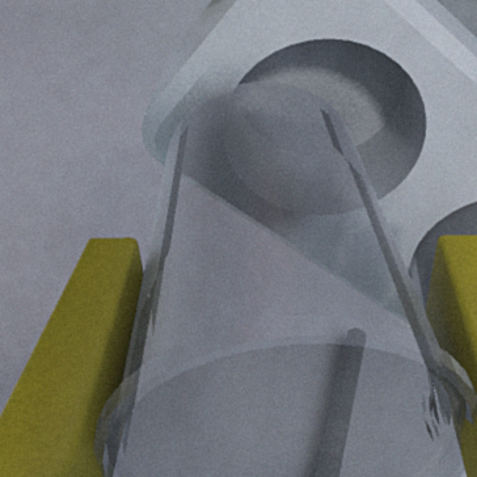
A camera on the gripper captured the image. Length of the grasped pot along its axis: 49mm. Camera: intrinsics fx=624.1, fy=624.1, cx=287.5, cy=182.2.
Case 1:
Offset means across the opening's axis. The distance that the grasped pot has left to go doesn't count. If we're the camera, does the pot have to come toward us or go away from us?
toward us

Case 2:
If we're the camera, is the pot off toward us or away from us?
away from us

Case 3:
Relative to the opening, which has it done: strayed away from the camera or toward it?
away

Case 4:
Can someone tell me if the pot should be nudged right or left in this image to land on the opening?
It should be nudged right.

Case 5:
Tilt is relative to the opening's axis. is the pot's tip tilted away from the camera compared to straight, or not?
no

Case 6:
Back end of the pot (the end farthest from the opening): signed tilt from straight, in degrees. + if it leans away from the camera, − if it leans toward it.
3°

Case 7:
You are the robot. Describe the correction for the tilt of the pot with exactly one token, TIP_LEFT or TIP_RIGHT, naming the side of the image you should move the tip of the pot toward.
TIP_RIGHT

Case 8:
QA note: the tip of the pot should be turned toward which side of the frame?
Right
